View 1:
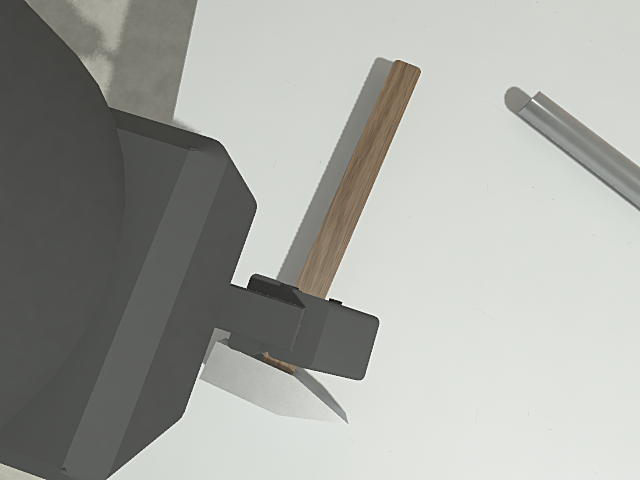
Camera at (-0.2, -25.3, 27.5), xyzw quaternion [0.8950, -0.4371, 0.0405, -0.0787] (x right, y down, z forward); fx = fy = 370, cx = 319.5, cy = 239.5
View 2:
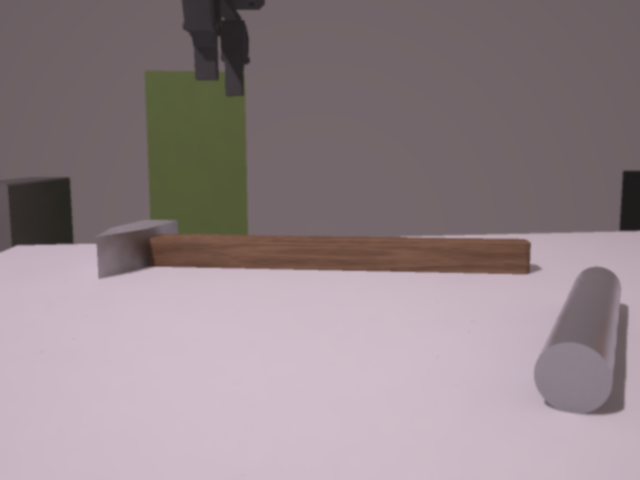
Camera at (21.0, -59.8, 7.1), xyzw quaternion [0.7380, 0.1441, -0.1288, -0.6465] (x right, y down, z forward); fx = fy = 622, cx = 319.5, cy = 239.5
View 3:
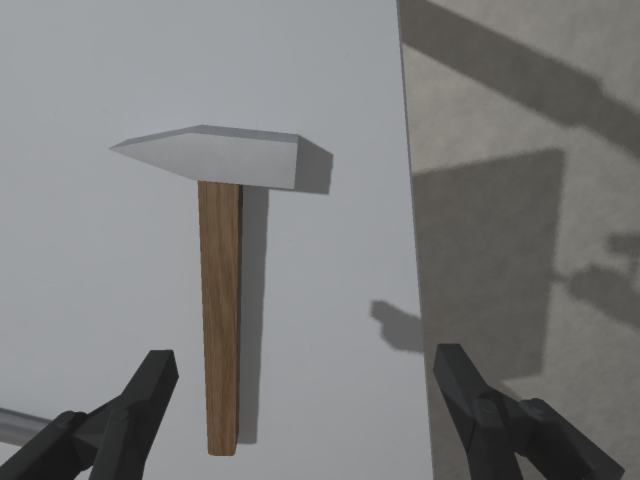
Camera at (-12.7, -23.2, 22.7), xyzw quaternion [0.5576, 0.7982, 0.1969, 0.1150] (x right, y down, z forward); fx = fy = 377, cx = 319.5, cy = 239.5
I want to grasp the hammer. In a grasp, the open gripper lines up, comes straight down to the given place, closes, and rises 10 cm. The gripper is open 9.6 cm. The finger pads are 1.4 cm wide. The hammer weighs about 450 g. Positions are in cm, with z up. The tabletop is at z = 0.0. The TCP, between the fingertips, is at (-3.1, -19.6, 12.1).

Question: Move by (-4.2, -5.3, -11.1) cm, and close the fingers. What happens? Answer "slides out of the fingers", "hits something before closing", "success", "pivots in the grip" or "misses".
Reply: hits something before closing

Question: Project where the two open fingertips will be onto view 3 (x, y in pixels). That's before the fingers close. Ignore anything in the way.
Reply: (157, 142) and (328, 141)

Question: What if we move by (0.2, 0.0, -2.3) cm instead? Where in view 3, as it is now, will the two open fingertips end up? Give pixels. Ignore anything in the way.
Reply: (191, 327) and (416, 322)

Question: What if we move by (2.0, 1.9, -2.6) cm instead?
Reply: (226, 363) and (433, 359)

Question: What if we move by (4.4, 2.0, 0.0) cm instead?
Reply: (203, 449) and (427, 442)

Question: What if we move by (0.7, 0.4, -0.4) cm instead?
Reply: (186, 370) and (432, 364)

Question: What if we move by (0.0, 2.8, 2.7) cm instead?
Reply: (239, 446) and (535, 437)

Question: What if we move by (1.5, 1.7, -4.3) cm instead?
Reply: (230, 329) and (423, 325)

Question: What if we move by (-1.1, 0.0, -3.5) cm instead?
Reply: (205, 287) and (422, 283)
